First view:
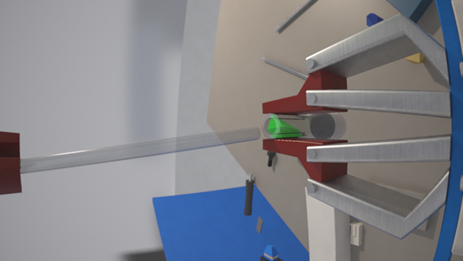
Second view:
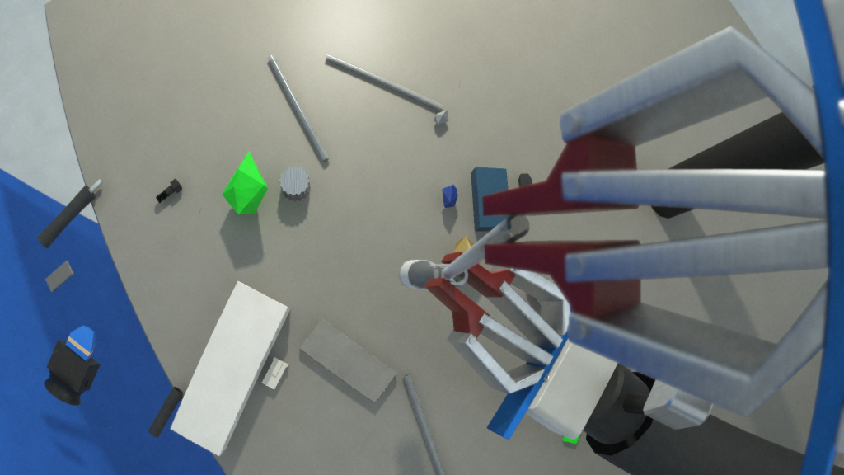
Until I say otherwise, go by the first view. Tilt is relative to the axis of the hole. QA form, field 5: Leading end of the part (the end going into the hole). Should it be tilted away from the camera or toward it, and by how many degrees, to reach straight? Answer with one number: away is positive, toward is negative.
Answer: 20°
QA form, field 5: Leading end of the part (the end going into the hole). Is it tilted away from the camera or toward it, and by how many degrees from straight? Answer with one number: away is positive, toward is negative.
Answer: -20°
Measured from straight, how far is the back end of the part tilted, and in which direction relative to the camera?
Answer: 20°, away from the camera
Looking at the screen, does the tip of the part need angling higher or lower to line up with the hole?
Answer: Lower
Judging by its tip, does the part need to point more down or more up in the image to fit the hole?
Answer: down
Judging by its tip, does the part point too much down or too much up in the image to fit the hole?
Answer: up
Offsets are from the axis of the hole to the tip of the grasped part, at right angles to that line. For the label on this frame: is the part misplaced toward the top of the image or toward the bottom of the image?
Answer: Bottom
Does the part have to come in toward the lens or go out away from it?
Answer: in
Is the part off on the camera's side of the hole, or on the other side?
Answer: the other side
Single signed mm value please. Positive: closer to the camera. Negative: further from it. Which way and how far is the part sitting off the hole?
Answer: -7.0
